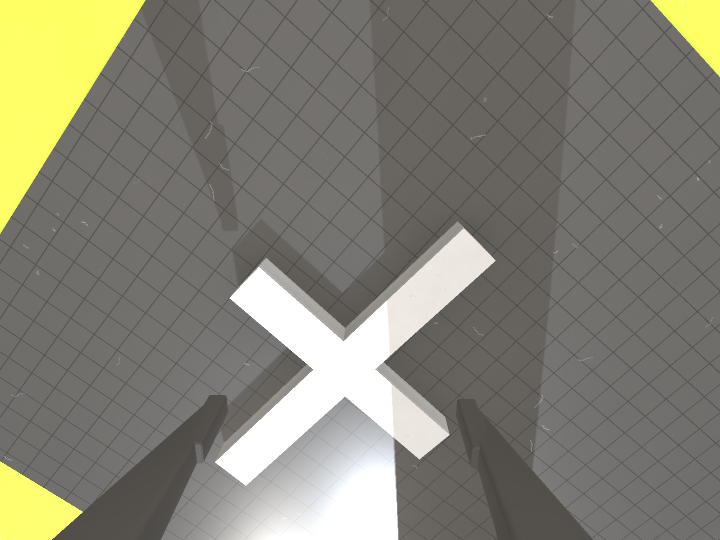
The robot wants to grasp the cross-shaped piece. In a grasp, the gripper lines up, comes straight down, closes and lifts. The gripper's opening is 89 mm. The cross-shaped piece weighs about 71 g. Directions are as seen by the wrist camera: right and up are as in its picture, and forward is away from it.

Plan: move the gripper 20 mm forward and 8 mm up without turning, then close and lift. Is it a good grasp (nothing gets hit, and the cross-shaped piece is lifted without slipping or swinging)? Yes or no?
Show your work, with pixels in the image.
Open fingertips: (241, 371) and (446, 374)
Their height above the table: 28 mm
Way in: clear.
Between the pads: nothing. They close 13 mm short of it.
Answer: No
